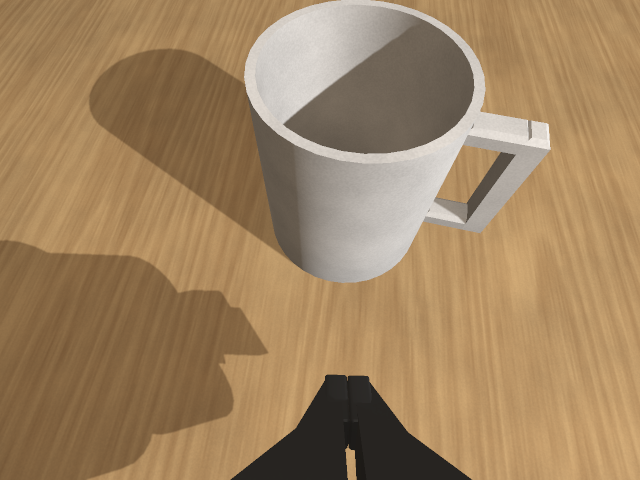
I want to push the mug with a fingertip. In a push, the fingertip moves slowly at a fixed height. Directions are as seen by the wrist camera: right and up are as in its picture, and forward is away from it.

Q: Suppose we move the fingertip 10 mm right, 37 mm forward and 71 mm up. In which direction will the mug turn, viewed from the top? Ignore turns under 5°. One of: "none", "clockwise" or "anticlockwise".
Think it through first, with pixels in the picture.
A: The push goes from (346, 388) to (364, 187).
In the picture, it goes mostly up.
The center of mass is at (363, 173). Projected to the push's height, it's at (364, 164).
The push's line passes through the center of mass.
Pushing up, through the center of mass, slides it with almost no turn.
Answer: none
